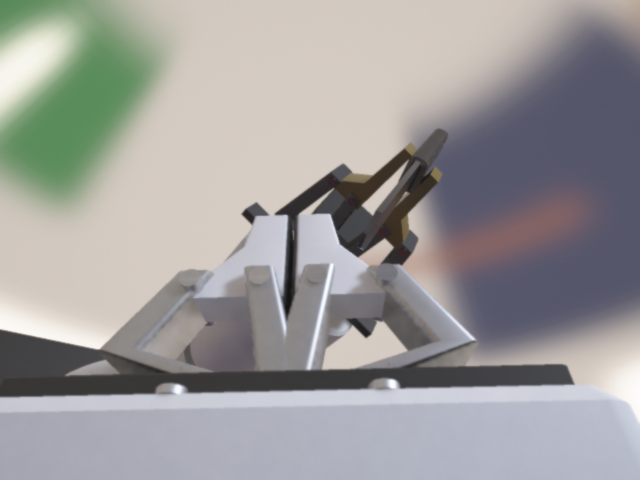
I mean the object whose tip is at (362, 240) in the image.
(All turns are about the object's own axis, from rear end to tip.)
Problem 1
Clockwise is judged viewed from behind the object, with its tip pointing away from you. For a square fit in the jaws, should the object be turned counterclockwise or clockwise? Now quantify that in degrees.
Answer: 19 degrees counterclockwise
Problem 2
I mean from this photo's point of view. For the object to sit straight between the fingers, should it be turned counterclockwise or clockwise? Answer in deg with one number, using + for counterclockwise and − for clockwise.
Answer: -19
